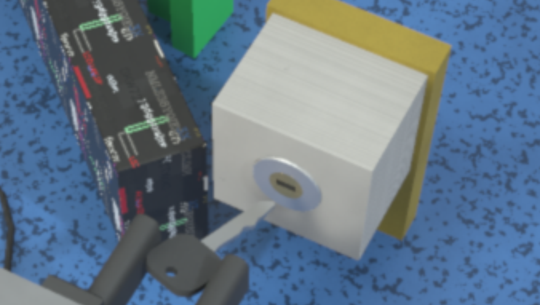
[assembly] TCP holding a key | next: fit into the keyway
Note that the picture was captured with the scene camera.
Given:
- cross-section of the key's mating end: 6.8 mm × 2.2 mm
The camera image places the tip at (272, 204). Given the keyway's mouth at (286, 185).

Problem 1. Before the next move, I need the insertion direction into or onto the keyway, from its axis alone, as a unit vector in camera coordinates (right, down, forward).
[0.44, -0.79, 0.43]

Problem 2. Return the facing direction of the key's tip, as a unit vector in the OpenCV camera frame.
[0.66, -0.52, 0.55]

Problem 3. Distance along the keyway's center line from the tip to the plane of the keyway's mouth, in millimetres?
10.1 mm

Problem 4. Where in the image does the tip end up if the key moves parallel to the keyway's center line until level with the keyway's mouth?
(286, 183)

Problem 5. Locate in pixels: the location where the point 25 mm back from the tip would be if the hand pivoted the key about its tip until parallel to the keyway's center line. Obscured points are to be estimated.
(238, 260)

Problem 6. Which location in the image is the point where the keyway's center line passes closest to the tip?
(272, 207)

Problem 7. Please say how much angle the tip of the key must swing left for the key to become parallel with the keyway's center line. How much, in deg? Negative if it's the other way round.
+19.2

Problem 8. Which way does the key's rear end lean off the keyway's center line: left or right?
left

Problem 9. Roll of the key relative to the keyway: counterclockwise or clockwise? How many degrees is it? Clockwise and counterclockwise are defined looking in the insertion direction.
Hard to tell from this view: somewhere between 29.0° clockwise and 7.0° counterclockwise. A closer look or another angle would help.

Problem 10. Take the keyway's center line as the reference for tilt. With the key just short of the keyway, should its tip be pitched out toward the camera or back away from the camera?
Out toward the camera

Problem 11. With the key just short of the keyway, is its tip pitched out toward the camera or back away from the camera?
Back away from the camera
